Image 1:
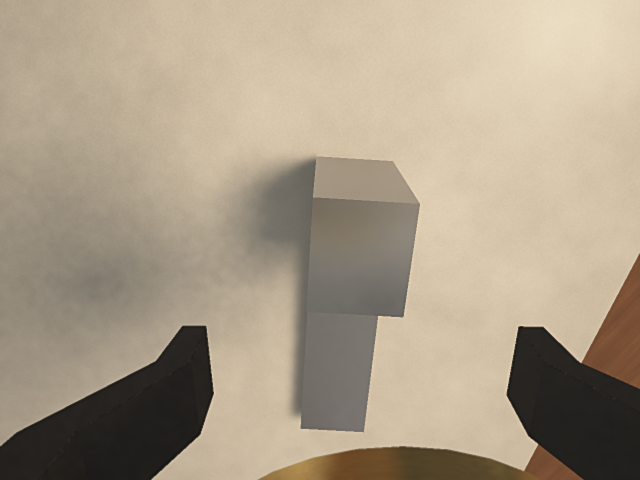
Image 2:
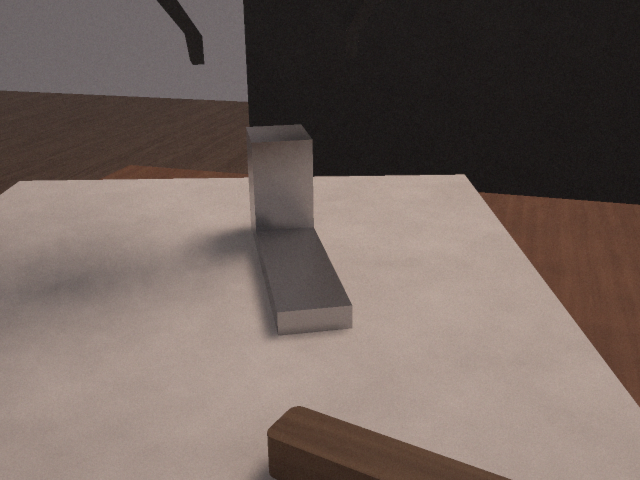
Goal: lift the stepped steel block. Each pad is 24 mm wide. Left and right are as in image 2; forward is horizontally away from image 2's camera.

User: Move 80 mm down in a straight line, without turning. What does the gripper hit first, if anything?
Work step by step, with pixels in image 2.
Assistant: Path of the gripper's tip: (273, 59) to (277, 184)
Height above the table: 120 mm to 40 mm
Nothing is in the way.
Answer: Nothing
